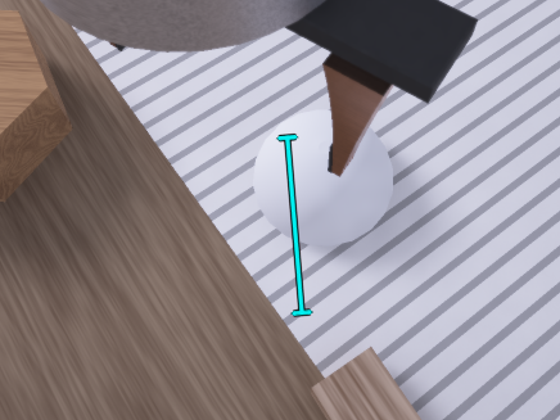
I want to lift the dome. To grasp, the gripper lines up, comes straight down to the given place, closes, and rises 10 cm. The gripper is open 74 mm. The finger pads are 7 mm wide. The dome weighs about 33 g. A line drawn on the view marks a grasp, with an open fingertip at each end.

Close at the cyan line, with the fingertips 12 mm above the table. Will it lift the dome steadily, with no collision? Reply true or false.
false
